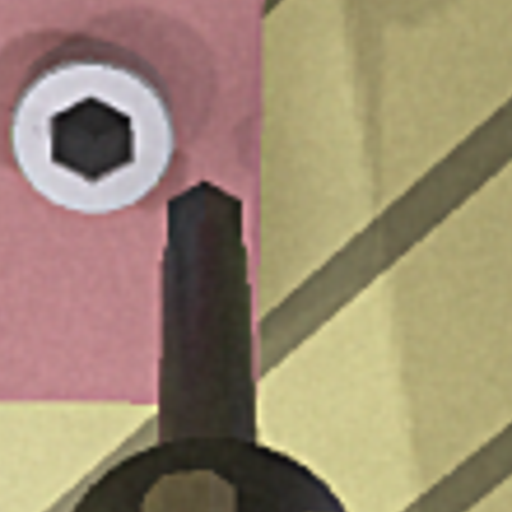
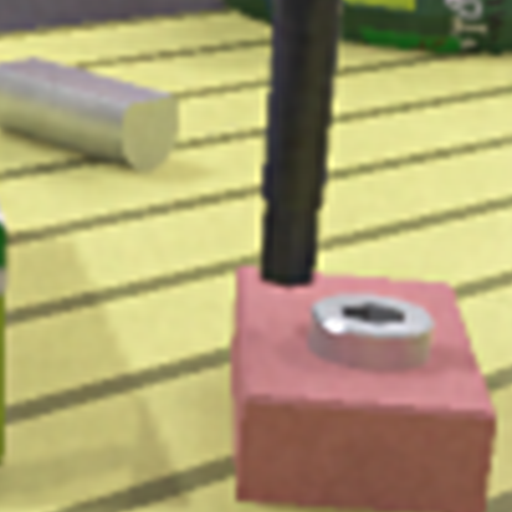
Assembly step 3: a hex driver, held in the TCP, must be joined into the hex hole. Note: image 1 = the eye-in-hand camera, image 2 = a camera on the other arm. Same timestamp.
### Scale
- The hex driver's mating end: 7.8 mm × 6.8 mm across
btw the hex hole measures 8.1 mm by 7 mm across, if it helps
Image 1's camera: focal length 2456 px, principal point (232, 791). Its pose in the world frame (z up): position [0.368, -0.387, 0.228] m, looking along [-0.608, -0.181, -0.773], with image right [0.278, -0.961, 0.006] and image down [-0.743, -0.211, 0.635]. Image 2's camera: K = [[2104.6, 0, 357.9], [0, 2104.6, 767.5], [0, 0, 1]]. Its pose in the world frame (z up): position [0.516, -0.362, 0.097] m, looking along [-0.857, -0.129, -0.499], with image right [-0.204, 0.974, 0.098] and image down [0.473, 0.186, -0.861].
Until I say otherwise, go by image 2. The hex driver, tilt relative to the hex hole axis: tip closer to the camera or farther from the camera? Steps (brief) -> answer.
If it were straight, the hex driver would be seen about 73° from end-on
It's seen about 69° from end-on
Its back end leans 73 - 69 = 4° closer to the camera, so its tip points farther from the camera
=> farther
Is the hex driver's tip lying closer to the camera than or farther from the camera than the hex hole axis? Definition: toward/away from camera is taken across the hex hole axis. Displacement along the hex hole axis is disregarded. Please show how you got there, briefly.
Image 2: tip at (286, 278), hex hole at (372, 313)
Image 1: tip at (204, 218), hex hole at (92, 140)
Let g be the gap along the axis, d the offset away from image 2's camera, and s the offset to the right in image 2
s ≈ -10.8 mm
In image 2 it looks 3.0 mm out along the axis: 0.95 g + 0.31 d + 0.01 s = 3.0
In image 1 it looks 5.9 mm out along the axis: 0.42 g + 0.91 d + 0.02 s = 5.9
Solving: g = 1.3 mm, d = 6.1 mm
=> farther
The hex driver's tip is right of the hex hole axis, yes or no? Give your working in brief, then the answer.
Tip at (286, 278), hex hole at (372, 313)
Gap along the axis ≈ 1.2 mm
Pushed straight in, it lands at (285, 288)
Its miss has a component of 89.1 px left
Scale that way ≈ 8.24 px/mm
Offset = 89.1 / 8.24 = 10.8 mm
=> no
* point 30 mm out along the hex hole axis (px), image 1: (78, 298)
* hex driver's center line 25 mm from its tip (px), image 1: (206, 334)
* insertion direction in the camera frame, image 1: [-0.01, -0.63, 0.77]
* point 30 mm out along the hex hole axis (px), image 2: (399, 56)
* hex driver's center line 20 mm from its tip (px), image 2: (299, 115)
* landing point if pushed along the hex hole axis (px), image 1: (204, 212)
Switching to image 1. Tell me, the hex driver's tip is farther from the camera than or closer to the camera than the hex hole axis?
farther
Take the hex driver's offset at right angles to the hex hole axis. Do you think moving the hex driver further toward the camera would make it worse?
No
